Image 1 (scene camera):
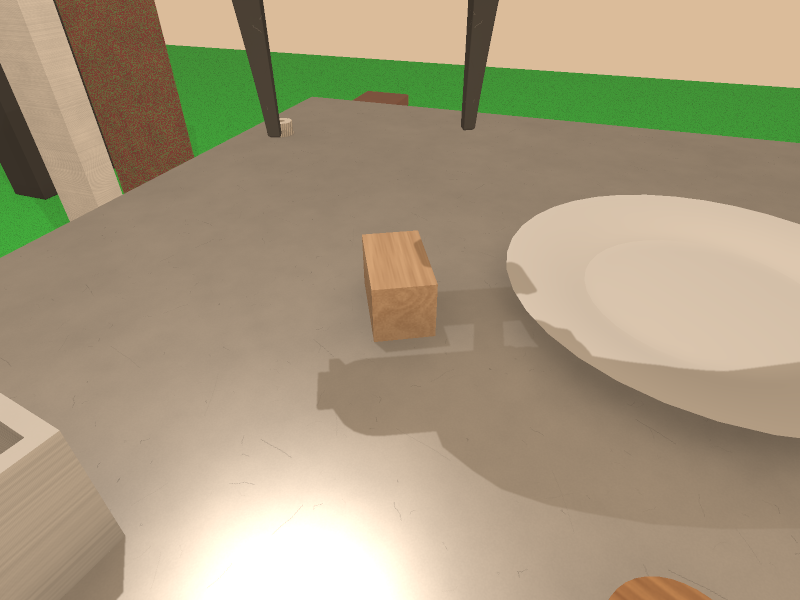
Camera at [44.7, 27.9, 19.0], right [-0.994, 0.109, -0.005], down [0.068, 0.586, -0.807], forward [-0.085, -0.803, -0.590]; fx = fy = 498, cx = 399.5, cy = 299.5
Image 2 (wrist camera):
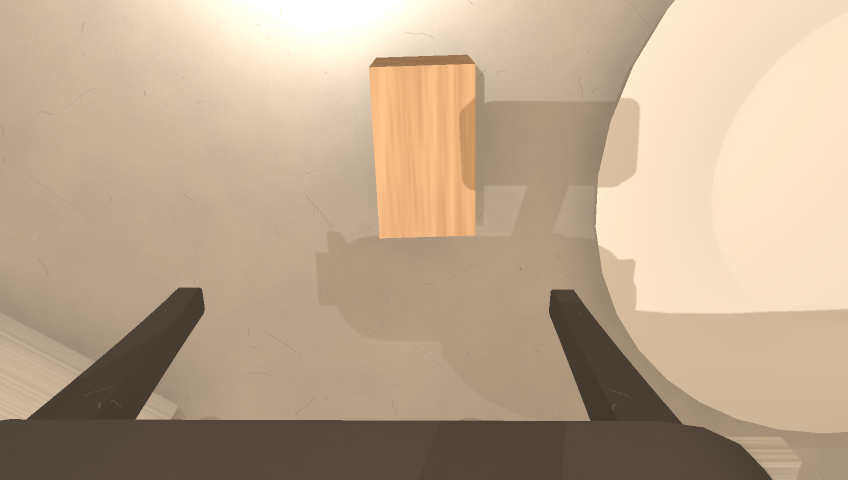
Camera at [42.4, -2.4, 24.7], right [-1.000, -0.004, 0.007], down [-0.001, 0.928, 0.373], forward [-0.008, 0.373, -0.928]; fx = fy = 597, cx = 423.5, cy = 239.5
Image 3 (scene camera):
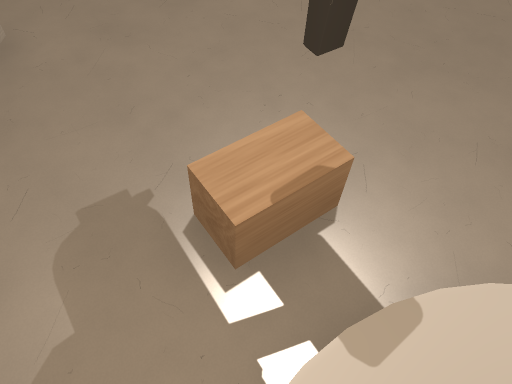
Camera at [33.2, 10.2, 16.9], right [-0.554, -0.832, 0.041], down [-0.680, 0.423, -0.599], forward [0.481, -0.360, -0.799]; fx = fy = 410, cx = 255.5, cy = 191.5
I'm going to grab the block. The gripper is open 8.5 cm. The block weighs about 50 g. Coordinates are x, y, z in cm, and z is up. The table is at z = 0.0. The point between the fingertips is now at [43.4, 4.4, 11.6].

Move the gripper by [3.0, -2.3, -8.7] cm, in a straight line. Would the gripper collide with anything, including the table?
Yes.
